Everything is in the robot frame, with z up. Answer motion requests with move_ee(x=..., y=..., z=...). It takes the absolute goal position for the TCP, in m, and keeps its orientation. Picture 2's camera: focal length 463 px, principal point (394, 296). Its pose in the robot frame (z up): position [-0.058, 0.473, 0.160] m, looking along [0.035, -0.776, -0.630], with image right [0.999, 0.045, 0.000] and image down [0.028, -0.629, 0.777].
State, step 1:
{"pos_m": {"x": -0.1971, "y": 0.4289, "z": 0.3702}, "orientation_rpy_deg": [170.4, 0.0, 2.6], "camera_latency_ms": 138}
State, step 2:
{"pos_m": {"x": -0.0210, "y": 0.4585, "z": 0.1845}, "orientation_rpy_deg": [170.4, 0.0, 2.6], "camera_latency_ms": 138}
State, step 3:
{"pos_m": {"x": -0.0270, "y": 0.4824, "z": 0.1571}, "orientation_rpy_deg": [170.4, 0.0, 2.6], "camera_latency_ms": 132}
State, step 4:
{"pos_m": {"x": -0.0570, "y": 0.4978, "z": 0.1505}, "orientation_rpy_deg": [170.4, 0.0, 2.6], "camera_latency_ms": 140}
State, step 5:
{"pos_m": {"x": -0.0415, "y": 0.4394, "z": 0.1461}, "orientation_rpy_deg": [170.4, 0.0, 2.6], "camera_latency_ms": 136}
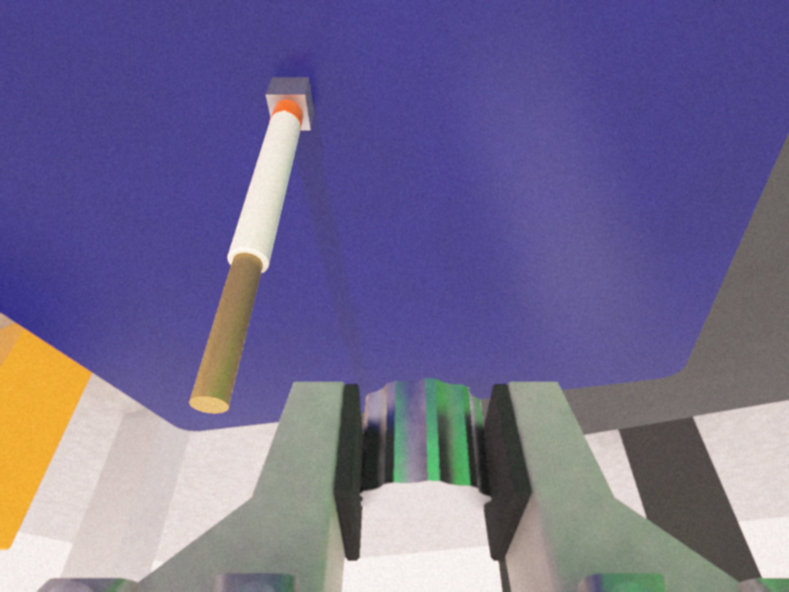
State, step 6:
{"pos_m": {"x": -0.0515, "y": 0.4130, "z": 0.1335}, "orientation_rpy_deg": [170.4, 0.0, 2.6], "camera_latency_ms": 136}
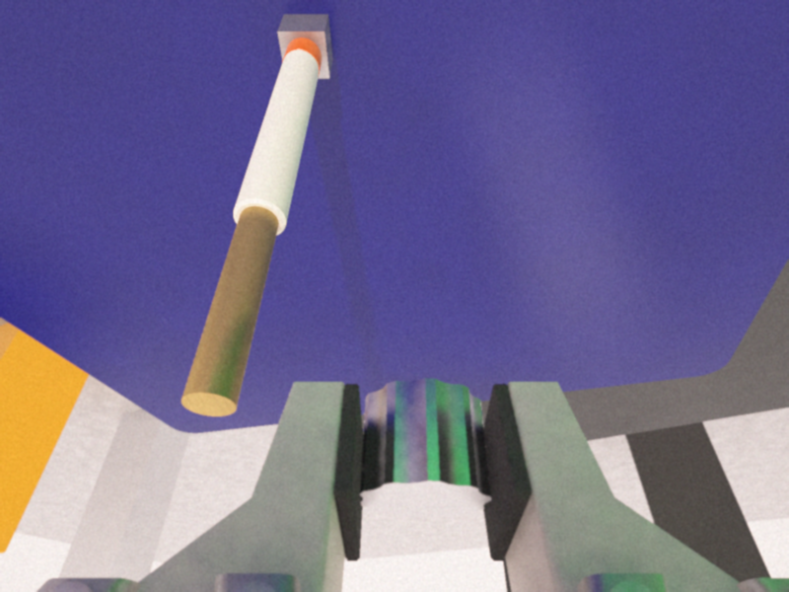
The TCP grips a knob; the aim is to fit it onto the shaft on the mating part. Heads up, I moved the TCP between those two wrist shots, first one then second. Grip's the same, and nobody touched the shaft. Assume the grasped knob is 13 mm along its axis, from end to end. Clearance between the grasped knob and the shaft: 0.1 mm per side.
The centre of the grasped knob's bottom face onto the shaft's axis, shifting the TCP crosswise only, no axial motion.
move_ee(x=-0.0832, y=0.4107, z=0.1335)
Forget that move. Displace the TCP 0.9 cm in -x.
move_ee(x=-0.0605, y=0.4130, z=0.1335)
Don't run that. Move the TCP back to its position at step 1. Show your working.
Now at {"x": -0.0515, "y": 0.4130, "z": 0.1335}
Move by {"x": -0.1456, "y": 0.0159, "z": 0.2367}
x: -0.0515 - 0.1456 = -0.1971
y: 0.4130 + 0.0159 = 0.4289
z: 0.1335 + 0.2367 = 0.3702
Final answer: move_ee(x=-0.1971, y=0.4289, z=0.3702)
